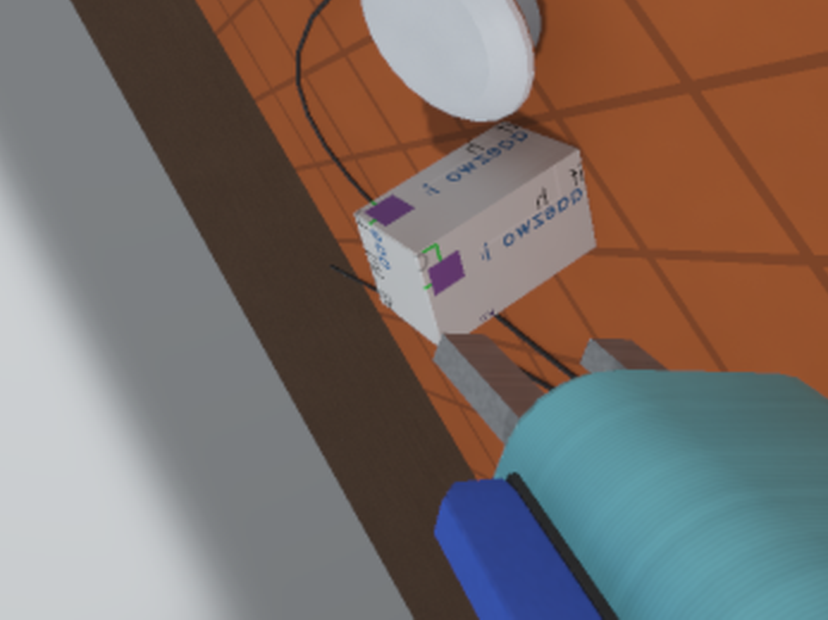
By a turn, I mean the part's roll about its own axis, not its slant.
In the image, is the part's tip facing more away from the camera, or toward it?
away
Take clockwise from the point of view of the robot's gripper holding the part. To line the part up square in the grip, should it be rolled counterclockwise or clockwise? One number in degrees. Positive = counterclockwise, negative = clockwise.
10
